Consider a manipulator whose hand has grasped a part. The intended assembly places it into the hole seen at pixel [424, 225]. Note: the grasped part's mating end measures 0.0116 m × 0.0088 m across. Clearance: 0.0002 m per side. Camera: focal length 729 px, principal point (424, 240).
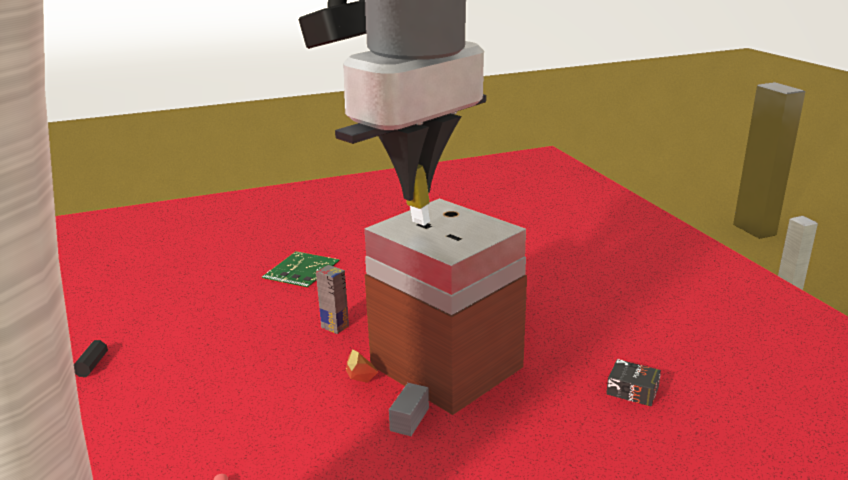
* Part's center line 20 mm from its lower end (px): (417, 198)
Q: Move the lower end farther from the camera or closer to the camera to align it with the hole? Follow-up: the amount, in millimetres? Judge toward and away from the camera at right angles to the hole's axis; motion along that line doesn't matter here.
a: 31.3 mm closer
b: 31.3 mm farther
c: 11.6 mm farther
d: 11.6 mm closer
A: c
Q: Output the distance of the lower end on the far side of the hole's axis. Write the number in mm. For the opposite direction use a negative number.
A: -11.6
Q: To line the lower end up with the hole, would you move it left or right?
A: Right
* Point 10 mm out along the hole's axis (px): (423, 213)
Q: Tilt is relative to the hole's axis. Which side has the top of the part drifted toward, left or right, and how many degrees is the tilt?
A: Left, 7°
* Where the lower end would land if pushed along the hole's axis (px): (421, 232)
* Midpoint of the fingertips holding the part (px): (416, 196)
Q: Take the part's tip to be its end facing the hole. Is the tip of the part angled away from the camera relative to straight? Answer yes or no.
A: yes
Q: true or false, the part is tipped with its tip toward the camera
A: false
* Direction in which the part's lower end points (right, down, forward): [0.14, 0.85, 0.51]
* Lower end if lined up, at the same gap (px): (423, 215)
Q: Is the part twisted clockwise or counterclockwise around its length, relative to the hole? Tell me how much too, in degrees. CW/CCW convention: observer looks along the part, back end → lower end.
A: Unclear from this view: somewhere between 5° clockwise and 25° counterclockwise. I'd look again from closer, or from another side.
